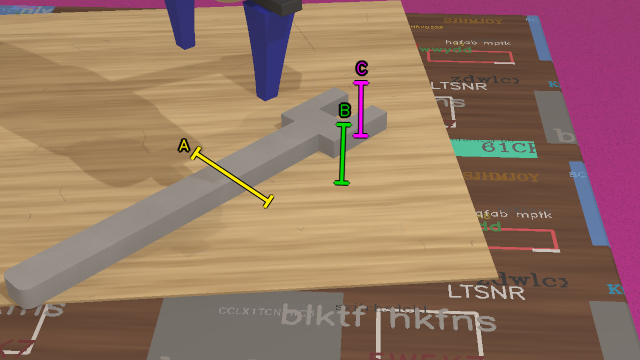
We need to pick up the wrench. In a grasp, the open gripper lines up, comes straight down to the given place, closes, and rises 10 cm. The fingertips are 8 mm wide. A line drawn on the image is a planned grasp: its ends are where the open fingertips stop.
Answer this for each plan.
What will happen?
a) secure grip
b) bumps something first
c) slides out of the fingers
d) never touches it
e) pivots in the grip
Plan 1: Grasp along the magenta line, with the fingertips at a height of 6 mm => b
